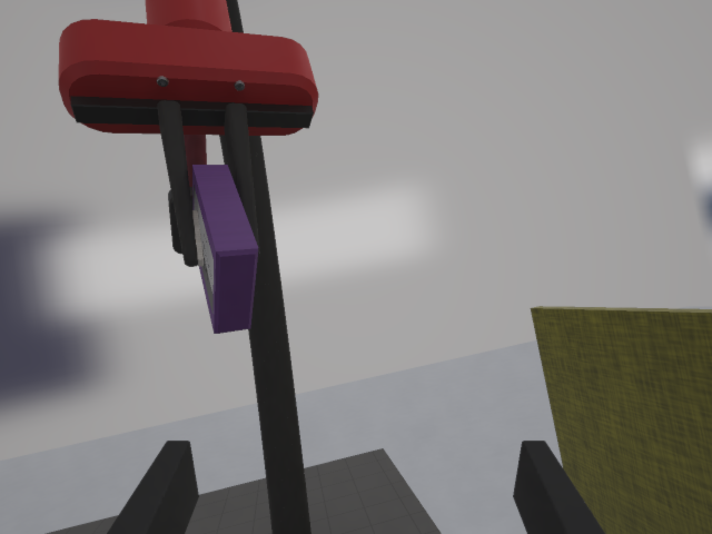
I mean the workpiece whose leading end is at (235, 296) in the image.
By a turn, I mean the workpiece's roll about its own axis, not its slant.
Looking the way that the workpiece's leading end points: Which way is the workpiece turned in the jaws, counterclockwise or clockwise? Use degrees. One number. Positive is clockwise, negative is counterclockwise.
-2

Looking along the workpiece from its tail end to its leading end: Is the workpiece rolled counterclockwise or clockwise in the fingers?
Counterclockwise

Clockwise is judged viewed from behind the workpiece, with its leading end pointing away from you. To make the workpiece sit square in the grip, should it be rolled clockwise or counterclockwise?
Clockwise
